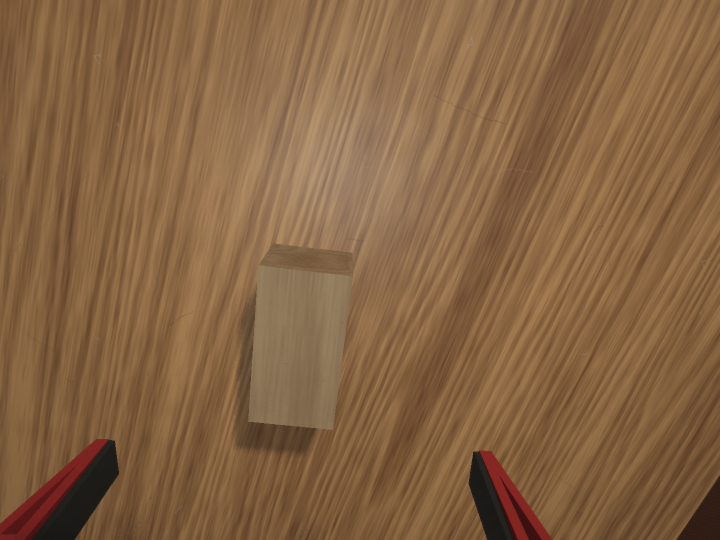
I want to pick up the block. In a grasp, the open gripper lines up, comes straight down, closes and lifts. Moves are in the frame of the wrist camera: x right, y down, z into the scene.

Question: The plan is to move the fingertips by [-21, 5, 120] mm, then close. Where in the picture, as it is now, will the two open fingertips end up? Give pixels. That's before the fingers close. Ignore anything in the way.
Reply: [202, 369] and [374, 375]

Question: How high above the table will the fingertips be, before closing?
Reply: 24 mm

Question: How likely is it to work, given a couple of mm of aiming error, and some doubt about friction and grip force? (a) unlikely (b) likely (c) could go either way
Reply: b

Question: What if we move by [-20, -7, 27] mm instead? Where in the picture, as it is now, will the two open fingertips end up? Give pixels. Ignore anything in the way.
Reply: [99, 397] and [385, 407]
